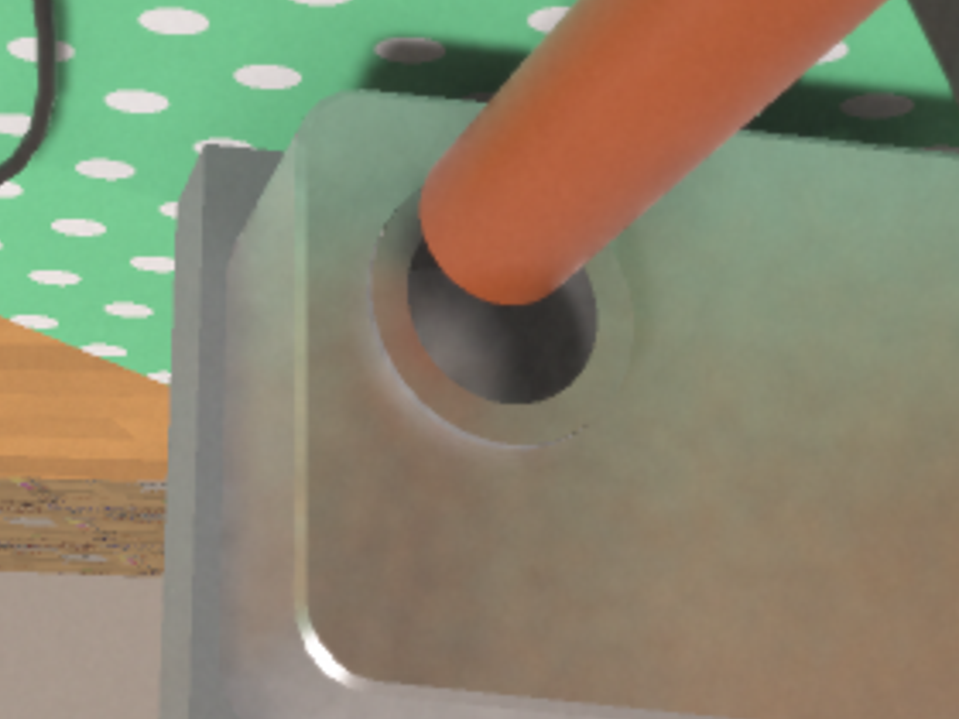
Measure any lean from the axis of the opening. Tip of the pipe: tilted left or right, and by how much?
Left by 3.9°
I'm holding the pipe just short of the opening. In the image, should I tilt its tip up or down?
Up
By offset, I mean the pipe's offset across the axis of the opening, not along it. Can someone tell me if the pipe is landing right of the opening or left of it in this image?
It's landing left of it.
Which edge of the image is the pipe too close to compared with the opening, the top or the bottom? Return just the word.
top
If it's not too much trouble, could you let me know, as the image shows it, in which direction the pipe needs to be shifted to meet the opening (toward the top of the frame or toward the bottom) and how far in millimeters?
Toward the bottom of the frame, 6 mm
